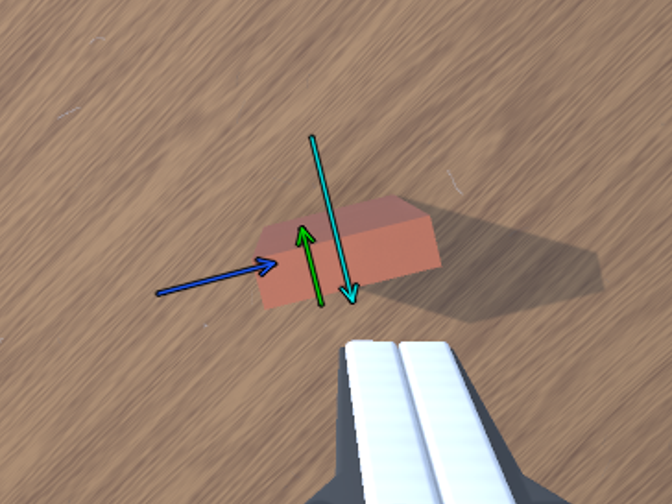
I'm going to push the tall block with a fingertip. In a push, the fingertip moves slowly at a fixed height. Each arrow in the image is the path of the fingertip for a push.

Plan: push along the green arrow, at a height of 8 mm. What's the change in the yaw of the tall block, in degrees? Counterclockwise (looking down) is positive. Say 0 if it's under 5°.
-38
